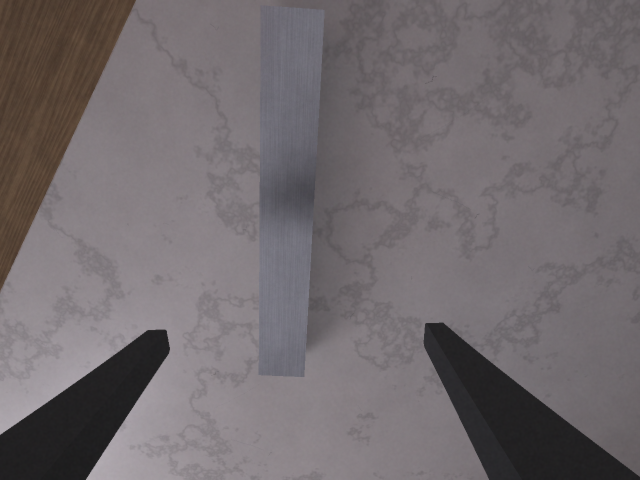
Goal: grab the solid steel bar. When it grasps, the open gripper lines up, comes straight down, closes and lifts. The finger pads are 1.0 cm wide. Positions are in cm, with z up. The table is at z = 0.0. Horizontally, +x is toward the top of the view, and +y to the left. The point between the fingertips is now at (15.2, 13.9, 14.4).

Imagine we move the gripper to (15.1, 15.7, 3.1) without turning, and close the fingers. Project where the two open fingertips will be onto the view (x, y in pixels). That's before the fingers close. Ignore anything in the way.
(213, 248) and (350, 244)

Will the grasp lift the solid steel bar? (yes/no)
no
